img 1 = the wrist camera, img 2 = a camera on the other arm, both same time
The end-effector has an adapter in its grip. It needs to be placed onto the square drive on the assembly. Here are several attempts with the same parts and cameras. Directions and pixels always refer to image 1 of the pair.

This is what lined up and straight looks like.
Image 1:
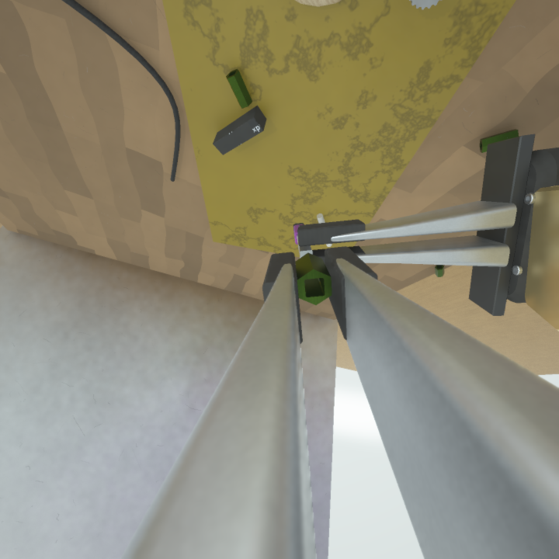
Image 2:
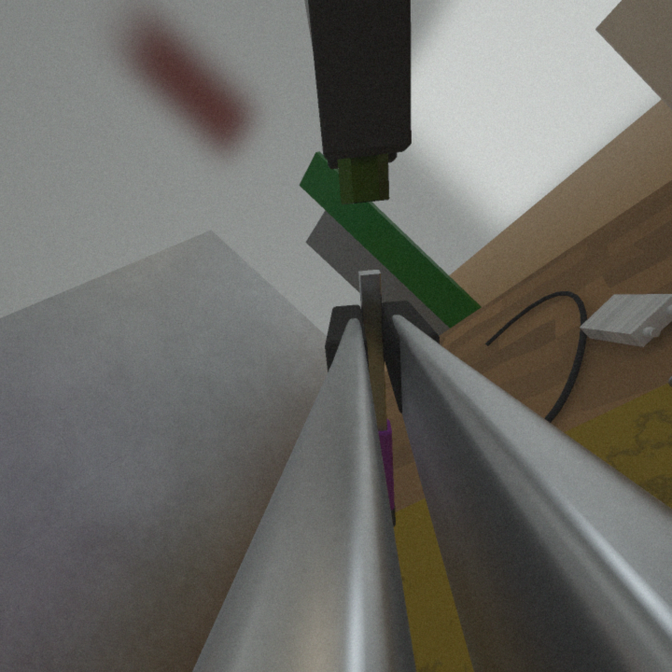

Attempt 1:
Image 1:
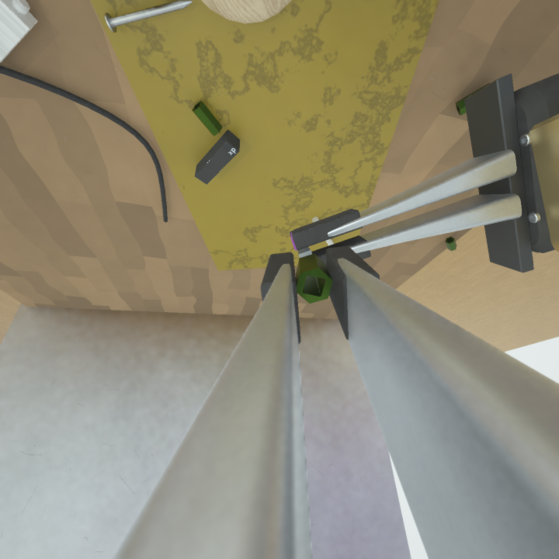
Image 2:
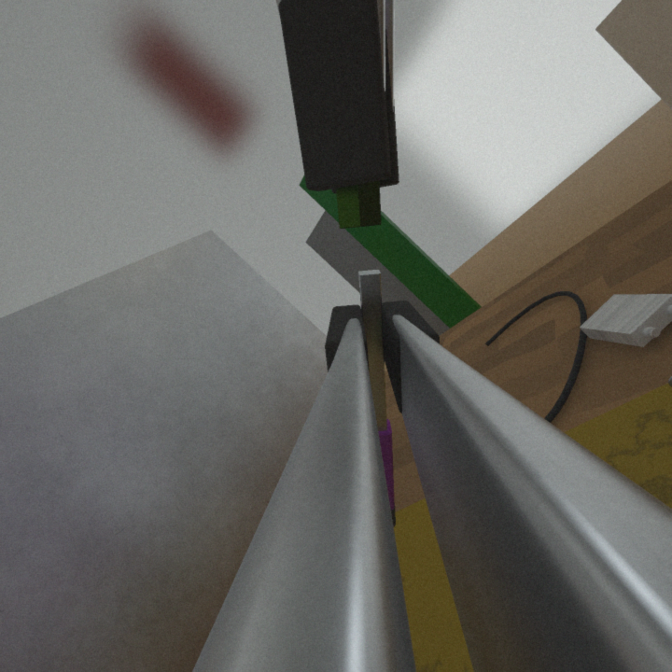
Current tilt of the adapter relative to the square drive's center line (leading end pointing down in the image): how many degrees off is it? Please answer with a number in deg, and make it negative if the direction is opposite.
-1
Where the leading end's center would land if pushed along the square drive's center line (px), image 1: (307, 261)
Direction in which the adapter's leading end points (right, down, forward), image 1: [0.07, -0.28, 0.96]
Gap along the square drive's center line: 13.3 mm
